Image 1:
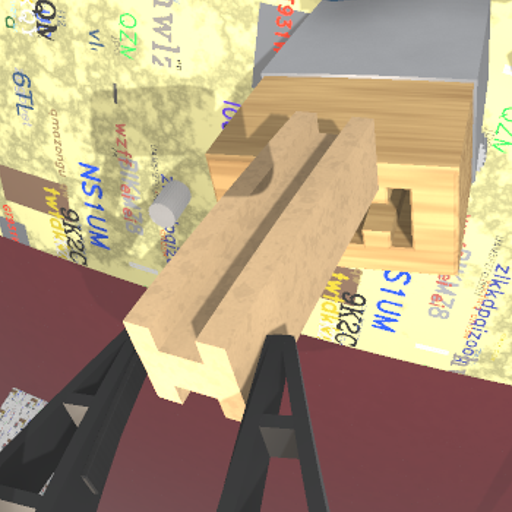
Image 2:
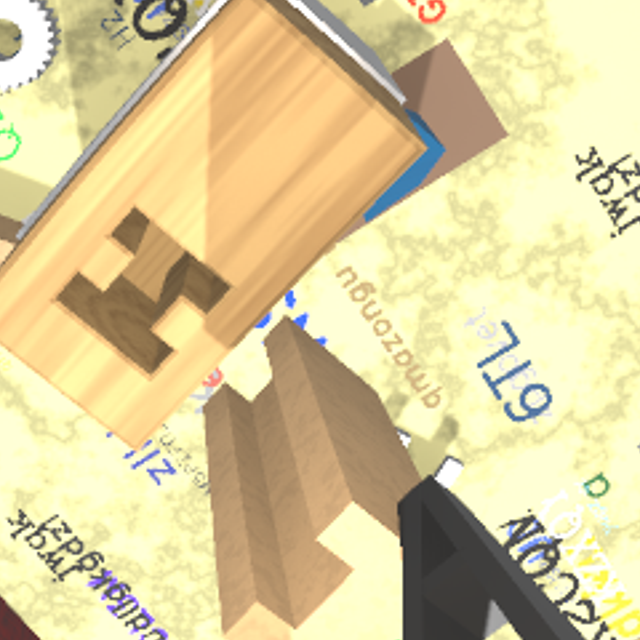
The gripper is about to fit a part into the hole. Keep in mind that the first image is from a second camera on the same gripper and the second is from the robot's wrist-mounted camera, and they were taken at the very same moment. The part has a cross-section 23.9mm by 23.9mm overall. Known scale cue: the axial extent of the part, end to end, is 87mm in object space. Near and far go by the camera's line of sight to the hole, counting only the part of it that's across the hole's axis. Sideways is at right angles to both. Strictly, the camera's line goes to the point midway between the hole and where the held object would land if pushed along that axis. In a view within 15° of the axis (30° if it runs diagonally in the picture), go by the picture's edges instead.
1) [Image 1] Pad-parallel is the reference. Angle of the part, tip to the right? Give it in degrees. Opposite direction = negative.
+12.3

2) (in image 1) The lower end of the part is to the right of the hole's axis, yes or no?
no

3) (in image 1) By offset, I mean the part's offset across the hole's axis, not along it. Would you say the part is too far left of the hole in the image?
Yes

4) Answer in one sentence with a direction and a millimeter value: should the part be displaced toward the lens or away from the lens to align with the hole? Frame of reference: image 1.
It should be displaced 28.7 mm away from the lens.

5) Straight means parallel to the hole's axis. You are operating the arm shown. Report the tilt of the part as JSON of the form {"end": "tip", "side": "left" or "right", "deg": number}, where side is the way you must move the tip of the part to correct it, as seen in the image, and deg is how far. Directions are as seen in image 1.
{"end": "tip", "side": "left", "deg": 6.5}

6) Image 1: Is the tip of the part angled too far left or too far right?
Too far right
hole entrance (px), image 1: [374, 218]
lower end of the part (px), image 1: [337, 150]
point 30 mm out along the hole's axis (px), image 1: [354, 280]
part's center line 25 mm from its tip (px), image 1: [304, 198]
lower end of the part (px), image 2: [290, 398]
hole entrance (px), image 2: [141, 294]
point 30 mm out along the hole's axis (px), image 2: [122, 348]
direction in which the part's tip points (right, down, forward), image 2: [-0.12, -0.37, 0.92]
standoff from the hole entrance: 11.1 mm
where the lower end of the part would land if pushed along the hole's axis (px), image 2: [289, 376]
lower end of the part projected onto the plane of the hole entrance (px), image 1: [346, 131]

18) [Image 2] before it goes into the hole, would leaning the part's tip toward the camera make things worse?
no

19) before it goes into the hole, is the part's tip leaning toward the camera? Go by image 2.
no

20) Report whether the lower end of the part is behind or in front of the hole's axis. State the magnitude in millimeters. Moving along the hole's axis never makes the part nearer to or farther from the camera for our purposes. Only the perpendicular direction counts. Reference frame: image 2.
behind, 12.9 mm

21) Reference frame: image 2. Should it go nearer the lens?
Yes
